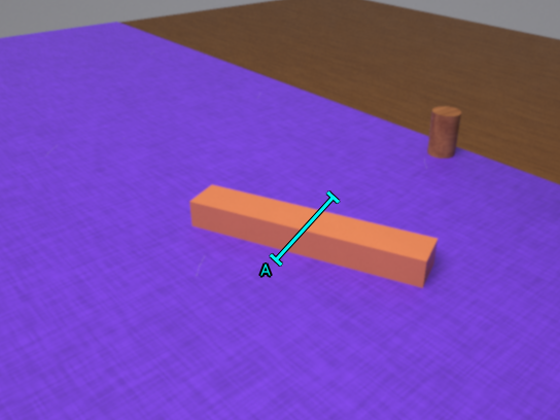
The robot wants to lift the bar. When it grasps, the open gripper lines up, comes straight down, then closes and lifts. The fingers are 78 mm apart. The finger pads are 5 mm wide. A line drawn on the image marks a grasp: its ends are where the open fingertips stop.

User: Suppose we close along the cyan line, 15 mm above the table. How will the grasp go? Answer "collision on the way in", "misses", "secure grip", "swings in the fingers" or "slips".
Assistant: secure grip
